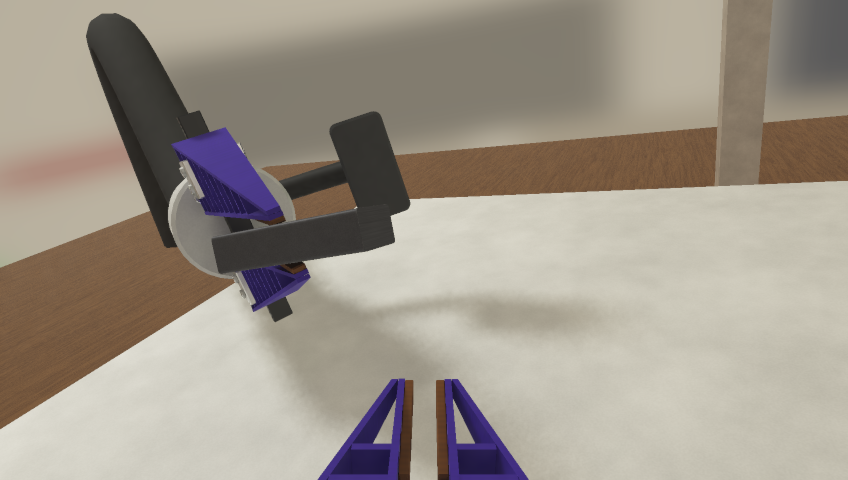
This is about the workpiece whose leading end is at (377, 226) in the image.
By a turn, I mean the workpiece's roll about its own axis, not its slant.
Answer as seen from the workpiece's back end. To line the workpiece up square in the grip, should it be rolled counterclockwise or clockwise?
clockwise
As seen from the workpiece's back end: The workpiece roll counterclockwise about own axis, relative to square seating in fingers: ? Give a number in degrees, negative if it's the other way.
15
